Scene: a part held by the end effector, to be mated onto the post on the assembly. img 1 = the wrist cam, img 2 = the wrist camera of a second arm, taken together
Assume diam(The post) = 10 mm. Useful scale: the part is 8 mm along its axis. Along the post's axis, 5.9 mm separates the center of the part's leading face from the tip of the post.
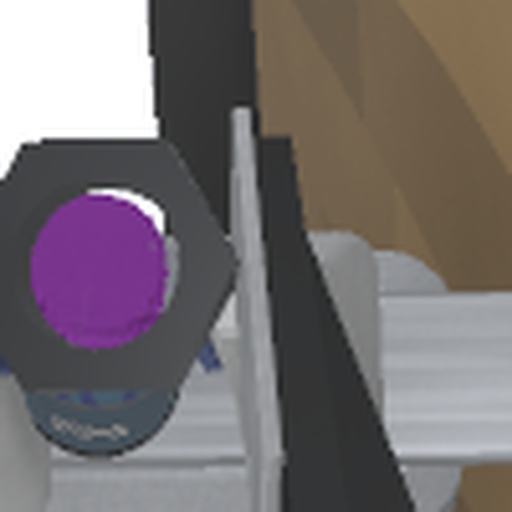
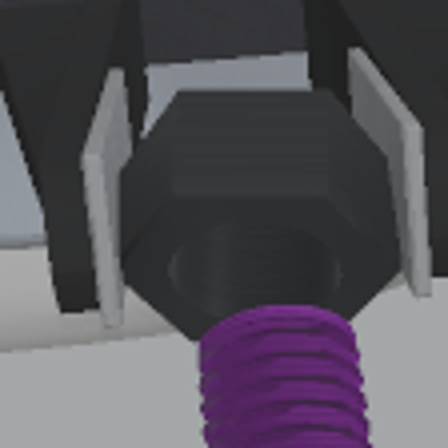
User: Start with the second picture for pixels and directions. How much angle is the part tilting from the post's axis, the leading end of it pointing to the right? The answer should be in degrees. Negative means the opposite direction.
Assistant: -6
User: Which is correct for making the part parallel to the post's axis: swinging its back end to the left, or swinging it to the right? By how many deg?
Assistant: 6° left
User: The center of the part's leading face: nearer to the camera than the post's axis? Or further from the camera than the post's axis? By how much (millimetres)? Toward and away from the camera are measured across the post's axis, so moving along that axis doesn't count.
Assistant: 1.5 mm further
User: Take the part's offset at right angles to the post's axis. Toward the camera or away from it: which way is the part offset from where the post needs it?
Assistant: Away
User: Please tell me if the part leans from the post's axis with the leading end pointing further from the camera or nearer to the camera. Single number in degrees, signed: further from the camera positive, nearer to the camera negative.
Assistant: -6
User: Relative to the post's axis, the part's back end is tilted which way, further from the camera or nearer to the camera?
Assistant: further
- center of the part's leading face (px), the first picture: [109, 270]
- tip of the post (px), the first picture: [97, 262]
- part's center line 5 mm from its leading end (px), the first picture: [100, 266]
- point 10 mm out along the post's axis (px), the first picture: [97, 238]
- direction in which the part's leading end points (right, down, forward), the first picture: [0.11, 0.23, 0.97]
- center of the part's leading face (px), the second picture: [255, 274]
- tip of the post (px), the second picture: [276, 342]
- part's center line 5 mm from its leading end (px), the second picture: [257, 213]
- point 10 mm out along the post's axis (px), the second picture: [261, 206]
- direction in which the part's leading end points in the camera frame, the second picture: [0.00, 0.81, -0.58]
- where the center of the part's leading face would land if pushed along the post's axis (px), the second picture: [264, 355]
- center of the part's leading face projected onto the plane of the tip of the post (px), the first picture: [109, 283]
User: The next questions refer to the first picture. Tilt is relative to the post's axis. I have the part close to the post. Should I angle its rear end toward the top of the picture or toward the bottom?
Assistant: Top
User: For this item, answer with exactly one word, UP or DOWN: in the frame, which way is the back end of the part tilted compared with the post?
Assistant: DOWN
